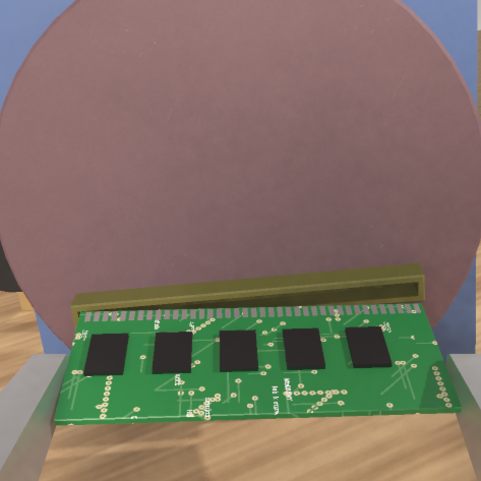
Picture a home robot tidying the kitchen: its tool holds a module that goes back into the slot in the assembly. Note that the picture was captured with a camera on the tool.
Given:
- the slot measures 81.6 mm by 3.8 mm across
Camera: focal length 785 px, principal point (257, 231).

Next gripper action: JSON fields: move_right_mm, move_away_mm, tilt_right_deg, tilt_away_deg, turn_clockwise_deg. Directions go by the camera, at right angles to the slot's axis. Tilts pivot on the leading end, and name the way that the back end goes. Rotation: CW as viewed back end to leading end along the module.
{"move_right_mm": -1.3, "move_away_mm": 0.7, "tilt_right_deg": -3, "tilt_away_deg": -8, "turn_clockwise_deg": -6}
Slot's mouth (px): (247, 303)
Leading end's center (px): (252, 309)
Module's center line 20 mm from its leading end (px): (256, 365)
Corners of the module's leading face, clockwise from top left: (88, 311), (413, 302), (412, 308), (89, 316)
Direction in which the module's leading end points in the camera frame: [-0.05, -0.50, 0.86]
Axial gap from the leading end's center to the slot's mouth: 4.3 mm
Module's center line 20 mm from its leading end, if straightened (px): (251, 353)
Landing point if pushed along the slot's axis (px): (252, 301)
